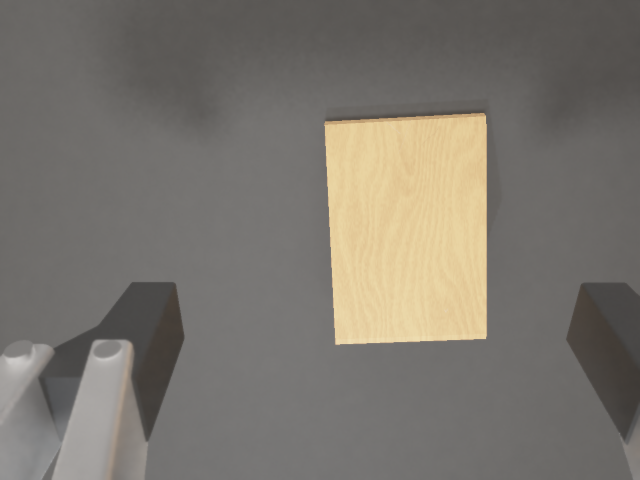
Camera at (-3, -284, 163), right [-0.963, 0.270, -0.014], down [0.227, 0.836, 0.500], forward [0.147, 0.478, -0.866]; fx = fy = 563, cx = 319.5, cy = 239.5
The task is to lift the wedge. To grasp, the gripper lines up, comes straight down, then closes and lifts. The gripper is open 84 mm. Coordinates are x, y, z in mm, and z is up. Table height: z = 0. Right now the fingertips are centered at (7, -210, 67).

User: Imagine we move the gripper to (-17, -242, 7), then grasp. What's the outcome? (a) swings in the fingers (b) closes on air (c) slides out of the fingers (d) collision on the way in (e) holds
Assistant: b

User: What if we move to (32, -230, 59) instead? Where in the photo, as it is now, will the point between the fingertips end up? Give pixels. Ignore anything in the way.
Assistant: (237, 243)

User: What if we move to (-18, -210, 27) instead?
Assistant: (452, 202)

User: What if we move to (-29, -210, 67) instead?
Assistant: (547, 275)

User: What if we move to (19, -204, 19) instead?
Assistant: (326, 237)

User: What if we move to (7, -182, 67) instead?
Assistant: (402, 404)

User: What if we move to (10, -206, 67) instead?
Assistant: (363, 331)

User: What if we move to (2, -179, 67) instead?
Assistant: (424, 408)

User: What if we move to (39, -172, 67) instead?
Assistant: (283, 452)
